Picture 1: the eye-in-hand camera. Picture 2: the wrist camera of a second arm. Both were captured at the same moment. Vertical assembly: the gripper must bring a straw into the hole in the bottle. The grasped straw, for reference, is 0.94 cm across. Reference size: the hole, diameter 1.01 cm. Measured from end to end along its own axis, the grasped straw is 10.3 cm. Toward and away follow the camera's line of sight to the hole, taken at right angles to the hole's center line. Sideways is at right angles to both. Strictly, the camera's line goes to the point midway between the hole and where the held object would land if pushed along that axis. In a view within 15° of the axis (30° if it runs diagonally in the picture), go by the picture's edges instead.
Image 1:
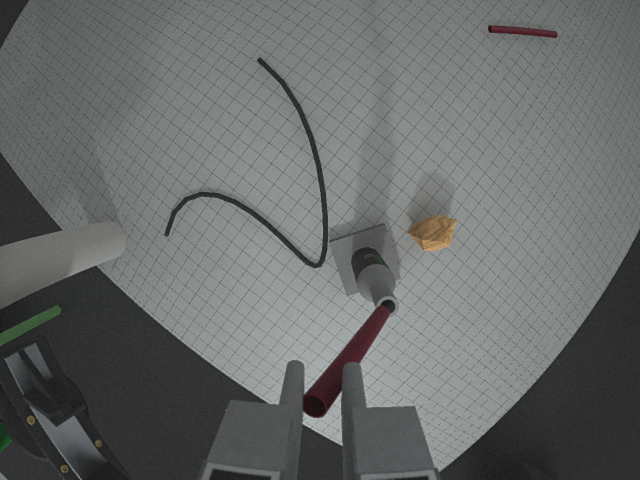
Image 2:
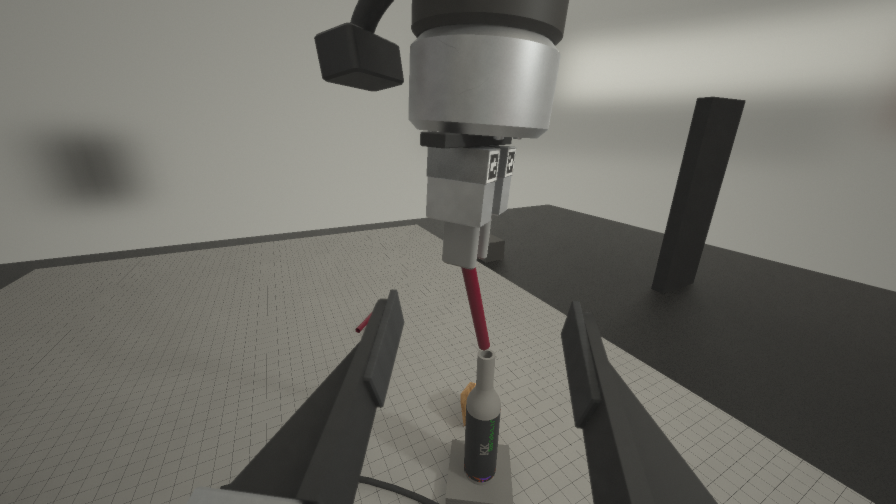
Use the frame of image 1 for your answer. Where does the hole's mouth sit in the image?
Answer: (387, 307)
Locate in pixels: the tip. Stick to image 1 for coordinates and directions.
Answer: (382, 313)
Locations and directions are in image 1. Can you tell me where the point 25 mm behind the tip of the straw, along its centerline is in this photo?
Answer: (372, 327)
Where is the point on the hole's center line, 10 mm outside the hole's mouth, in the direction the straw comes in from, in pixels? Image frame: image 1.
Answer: (390, 312)
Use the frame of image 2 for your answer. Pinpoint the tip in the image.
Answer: (484, 345)
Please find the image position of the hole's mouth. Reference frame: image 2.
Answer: (486, 354)
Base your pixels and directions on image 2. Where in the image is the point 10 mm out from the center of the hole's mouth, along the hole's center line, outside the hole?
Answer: (487, 343)
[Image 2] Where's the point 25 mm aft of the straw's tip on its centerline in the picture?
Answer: (480, 324)
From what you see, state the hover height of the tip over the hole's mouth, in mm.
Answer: 11.8 mm
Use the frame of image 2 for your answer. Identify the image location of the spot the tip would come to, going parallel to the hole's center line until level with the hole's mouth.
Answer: (483, 357)
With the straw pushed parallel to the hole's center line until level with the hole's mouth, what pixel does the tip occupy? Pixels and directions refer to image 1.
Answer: (379, 306)
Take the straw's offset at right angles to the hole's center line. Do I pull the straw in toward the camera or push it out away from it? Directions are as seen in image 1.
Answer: Push it out away from the camera, 3.0 mm.
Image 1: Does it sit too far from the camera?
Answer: No.
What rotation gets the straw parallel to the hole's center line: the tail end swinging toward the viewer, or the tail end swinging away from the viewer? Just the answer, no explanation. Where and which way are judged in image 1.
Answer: away
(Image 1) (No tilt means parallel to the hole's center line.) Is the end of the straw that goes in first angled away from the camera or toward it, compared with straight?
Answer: away
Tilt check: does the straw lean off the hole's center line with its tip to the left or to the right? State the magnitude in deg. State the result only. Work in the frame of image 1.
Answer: right, 17°
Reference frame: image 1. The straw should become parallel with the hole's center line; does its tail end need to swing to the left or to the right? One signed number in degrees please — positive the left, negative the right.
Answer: -17
